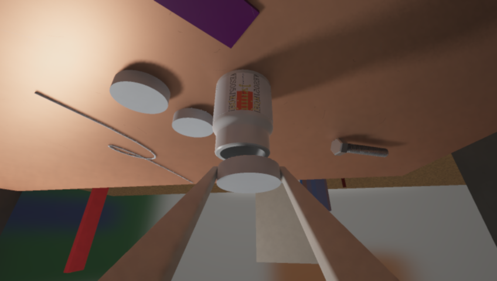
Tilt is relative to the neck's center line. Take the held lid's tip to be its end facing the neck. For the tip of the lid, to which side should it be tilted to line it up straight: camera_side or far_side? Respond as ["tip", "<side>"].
["tip", "camera_side"]
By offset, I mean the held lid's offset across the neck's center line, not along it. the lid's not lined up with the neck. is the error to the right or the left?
to the right
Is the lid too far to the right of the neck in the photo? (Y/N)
Y
